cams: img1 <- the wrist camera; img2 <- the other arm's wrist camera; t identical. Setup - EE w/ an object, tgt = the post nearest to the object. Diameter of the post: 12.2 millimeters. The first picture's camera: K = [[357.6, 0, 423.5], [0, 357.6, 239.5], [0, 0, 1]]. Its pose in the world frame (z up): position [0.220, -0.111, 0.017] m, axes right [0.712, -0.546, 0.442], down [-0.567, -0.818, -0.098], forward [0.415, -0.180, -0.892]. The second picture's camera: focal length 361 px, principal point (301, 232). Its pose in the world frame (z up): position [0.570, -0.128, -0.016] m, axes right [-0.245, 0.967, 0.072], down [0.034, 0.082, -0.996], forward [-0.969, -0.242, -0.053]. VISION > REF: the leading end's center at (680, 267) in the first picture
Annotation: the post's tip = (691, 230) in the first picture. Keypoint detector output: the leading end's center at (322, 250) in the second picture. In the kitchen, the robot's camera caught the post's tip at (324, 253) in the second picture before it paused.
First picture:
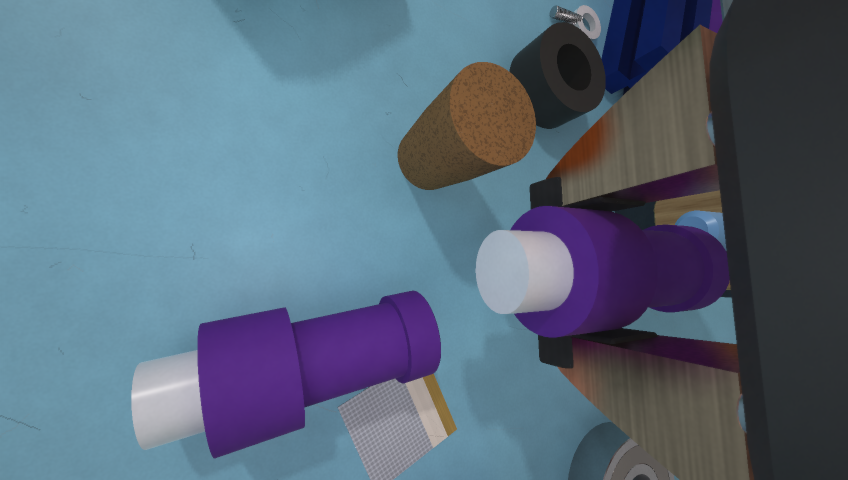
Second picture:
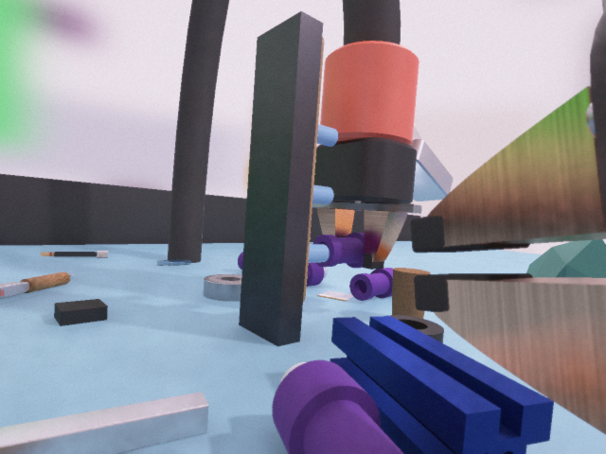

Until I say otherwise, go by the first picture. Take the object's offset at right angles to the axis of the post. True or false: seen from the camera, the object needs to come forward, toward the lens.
False
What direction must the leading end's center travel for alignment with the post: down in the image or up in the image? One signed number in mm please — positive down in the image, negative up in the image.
-10.8
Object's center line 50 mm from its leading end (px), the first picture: (550, 270)
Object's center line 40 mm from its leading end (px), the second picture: (358, 250)
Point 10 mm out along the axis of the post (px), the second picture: (335, 253)
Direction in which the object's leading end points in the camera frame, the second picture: [-0.77, -0.02, -0.64]
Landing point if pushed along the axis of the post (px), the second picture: (314, 250)
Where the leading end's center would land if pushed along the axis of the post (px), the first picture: (696, 267)
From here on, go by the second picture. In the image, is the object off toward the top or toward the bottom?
Top
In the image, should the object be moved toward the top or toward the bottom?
Bottom
